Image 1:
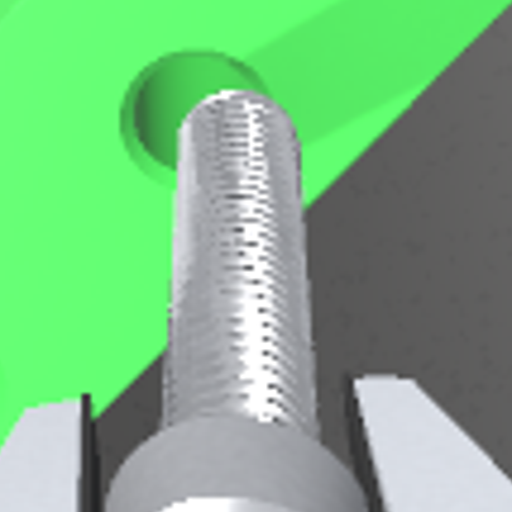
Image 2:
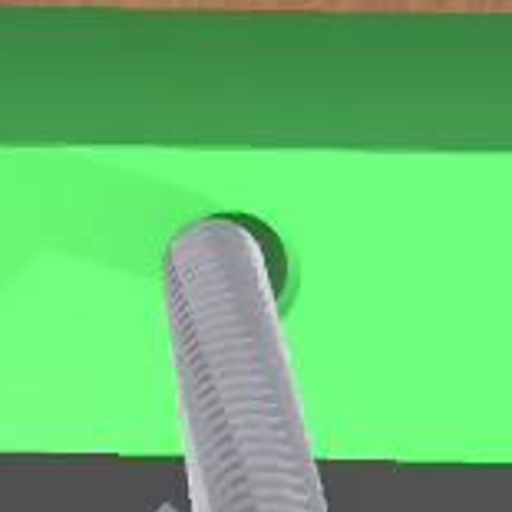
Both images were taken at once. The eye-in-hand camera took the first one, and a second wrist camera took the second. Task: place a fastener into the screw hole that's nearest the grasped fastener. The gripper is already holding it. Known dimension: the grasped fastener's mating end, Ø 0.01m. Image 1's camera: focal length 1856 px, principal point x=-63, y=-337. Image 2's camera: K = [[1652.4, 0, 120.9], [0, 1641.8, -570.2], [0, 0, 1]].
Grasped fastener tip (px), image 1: x=239, y=141
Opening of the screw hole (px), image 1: x=197, y=122
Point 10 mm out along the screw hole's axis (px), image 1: x=204, y=174
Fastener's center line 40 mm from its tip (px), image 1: x=238, y=440
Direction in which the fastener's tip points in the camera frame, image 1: [0.16, -0.22, 0.96]
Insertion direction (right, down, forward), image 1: [0.08, -0.18, 0.98]
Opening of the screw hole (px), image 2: x=232, y=272
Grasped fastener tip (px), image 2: x=211, y=266
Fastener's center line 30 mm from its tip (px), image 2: x=254, y=486
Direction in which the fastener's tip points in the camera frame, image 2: [-0.05, -0.05, 1.00]
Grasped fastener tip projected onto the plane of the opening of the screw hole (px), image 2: x=210, y=246
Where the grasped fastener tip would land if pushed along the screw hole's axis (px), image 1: x=236, y=123
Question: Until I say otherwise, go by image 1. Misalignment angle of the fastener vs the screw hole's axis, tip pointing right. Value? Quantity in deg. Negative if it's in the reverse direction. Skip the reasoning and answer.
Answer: 5
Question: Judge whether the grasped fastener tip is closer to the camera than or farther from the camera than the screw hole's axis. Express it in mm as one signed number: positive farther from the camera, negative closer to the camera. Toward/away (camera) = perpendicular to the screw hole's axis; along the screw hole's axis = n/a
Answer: 1
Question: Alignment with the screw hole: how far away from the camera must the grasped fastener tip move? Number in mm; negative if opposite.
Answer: -1
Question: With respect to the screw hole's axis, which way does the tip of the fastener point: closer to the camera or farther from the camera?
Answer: Closer
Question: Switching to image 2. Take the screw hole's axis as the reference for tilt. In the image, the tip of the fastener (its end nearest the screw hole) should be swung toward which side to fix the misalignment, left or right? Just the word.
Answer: right
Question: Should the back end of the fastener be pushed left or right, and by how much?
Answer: Left, 5°
